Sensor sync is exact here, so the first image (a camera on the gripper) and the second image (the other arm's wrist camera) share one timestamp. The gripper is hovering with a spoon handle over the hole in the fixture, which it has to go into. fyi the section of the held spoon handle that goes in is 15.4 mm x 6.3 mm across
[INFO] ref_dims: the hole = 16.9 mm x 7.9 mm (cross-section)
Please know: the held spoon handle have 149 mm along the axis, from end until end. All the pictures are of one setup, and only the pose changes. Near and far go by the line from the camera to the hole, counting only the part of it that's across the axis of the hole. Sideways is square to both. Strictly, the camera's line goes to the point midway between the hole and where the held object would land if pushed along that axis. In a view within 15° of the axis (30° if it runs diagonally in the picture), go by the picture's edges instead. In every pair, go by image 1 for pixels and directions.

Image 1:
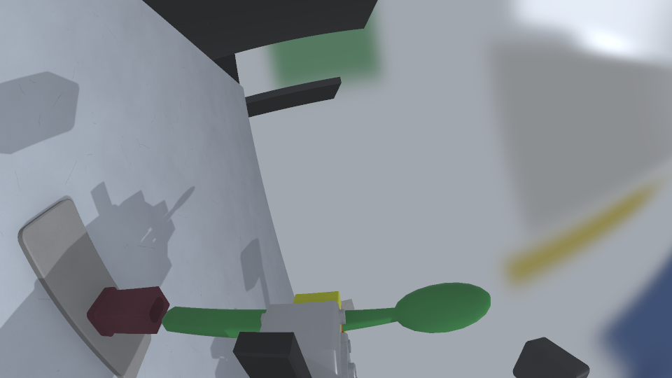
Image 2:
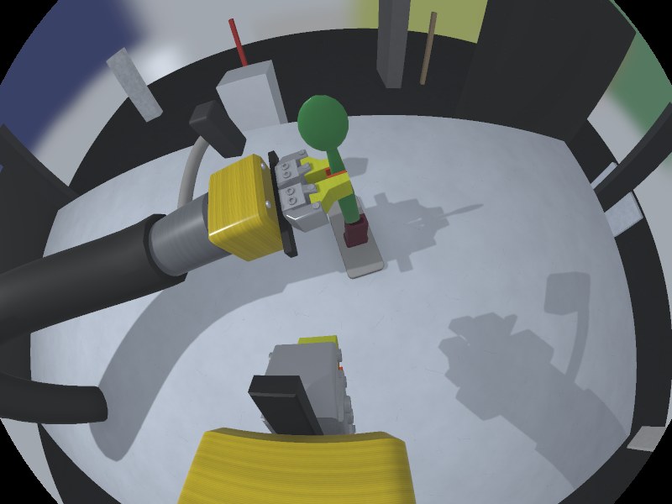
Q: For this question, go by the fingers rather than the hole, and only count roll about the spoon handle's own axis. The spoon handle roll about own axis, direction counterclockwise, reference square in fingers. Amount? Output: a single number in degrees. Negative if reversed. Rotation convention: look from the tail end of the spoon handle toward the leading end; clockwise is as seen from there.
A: 0
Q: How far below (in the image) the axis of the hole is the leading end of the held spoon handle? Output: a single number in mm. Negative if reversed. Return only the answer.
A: 4.5
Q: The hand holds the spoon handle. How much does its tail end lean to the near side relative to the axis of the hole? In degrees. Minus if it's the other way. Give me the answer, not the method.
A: 5
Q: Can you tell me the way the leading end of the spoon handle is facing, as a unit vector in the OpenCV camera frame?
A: [-0.99, 0.12, 0.06]
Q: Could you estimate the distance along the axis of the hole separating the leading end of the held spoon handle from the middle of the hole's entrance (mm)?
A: 6.7 mm

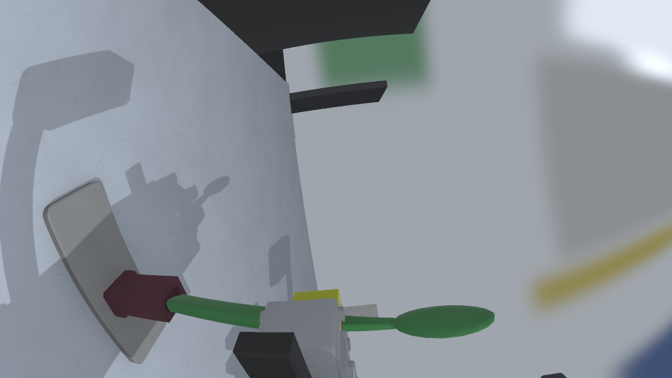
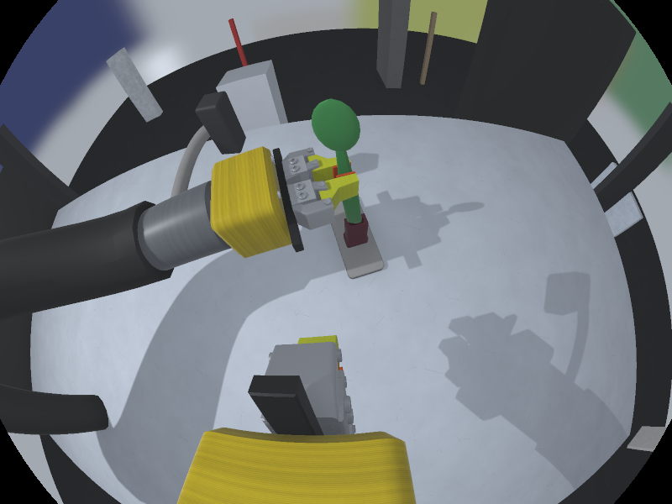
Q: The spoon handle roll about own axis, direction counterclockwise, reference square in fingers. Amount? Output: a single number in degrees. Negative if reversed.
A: -23
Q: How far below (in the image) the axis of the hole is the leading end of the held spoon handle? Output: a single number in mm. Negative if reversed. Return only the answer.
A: 1.4
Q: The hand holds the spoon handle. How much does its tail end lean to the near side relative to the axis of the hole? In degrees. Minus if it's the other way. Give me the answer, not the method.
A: 3
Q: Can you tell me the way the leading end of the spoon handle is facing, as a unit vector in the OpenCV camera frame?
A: [-0.99, 0.05, 0.16]
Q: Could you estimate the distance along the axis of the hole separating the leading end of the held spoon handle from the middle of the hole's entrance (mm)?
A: 0.6 mm

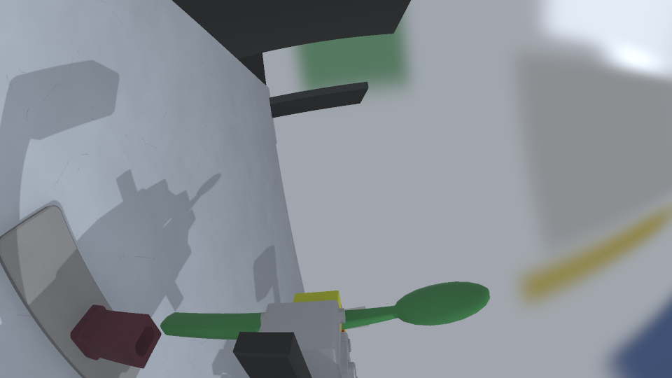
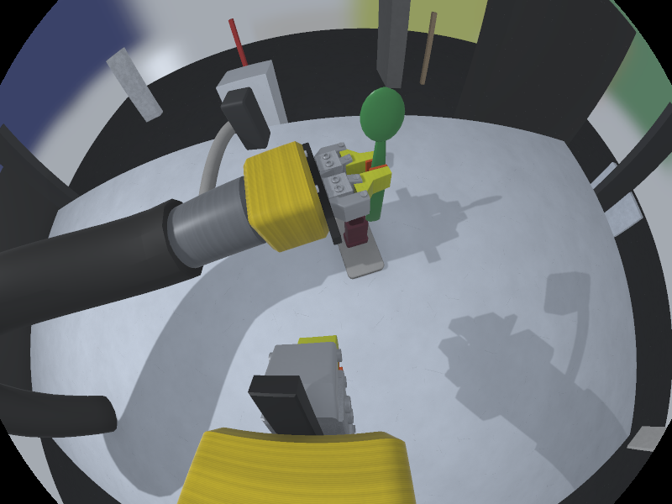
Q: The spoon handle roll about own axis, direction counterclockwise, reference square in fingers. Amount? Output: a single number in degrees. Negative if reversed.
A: -10
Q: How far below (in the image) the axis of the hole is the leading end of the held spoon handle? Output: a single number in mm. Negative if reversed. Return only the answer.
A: -9.8
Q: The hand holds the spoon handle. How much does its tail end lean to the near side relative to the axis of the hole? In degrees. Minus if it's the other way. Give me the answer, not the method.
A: 1
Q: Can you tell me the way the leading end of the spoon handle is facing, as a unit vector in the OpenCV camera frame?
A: [-0.99, 0.15, 0.03]
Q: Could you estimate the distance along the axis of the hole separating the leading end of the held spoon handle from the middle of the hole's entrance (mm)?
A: 1.3 mm
